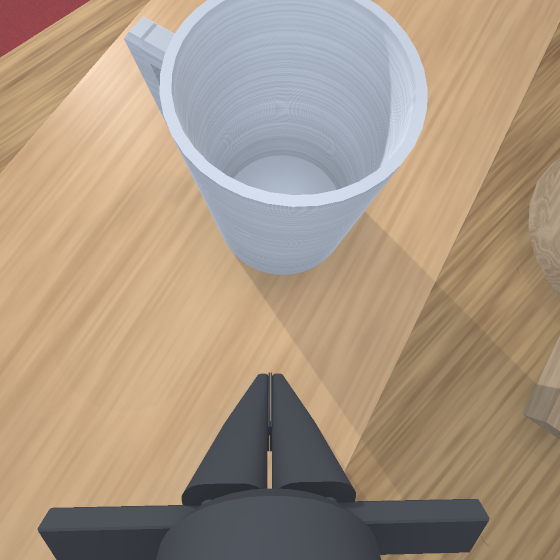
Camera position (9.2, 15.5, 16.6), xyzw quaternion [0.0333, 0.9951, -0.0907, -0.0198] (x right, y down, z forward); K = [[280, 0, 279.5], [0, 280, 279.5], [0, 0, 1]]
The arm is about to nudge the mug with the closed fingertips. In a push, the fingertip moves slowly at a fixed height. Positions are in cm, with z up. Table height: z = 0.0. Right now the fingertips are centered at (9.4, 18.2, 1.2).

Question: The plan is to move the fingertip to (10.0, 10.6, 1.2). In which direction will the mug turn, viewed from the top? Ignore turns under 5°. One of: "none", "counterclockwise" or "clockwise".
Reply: clockwise

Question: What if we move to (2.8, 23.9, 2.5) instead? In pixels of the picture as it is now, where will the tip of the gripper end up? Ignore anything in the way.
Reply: (425, 510)

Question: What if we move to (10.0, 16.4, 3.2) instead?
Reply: (254, 352)

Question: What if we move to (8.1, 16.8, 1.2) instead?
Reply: (292, 354)
